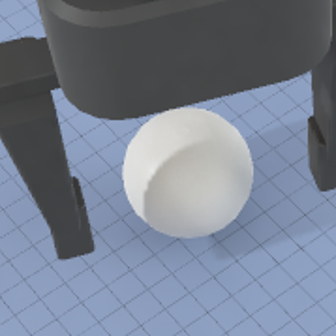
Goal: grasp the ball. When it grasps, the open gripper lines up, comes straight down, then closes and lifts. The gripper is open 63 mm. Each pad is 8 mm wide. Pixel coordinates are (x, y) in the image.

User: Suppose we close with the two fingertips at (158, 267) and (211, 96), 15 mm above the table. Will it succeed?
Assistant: Yes
